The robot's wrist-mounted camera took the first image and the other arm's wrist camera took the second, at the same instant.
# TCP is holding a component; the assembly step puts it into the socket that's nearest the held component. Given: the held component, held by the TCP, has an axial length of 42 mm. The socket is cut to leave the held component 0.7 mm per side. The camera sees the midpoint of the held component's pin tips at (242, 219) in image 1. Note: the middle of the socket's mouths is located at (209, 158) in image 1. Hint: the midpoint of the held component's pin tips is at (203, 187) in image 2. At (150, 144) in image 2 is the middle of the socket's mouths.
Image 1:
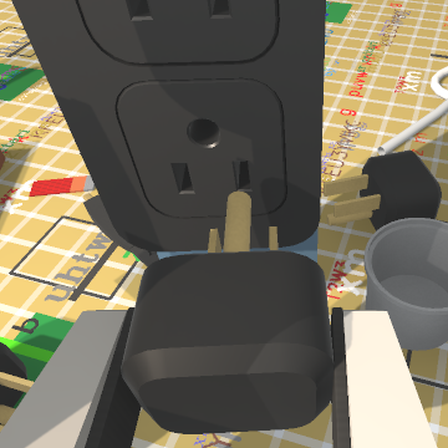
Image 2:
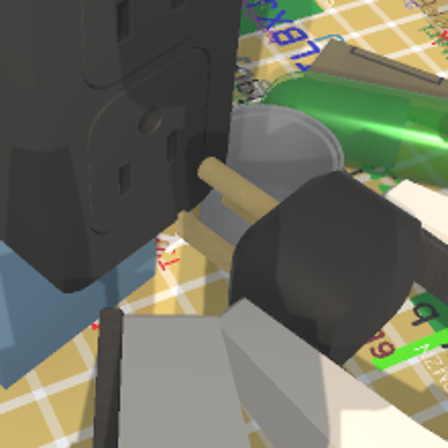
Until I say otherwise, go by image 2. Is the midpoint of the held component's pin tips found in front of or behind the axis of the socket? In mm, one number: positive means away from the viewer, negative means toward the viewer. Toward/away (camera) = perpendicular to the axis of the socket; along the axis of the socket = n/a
+11.6
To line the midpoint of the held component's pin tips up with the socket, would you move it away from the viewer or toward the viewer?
toward
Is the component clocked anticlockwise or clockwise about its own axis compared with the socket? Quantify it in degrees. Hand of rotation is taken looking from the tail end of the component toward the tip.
0 degrees
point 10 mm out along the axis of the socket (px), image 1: (205, 189)
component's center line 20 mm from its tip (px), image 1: (238, 295)
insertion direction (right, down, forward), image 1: [-0.06, -0.76, 0.64]
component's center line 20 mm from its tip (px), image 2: (281, 243)
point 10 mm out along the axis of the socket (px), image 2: (189, 171)
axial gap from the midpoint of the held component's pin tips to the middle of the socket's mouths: 8.5 mm
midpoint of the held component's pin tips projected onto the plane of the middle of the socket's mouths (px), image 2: (172, 165)
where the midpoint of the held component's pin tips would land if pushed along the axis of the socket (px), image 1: (244, 193)
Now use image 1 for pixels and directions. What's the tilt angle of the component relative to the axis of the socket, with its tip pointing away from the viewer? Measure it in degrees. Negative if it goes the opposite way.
0
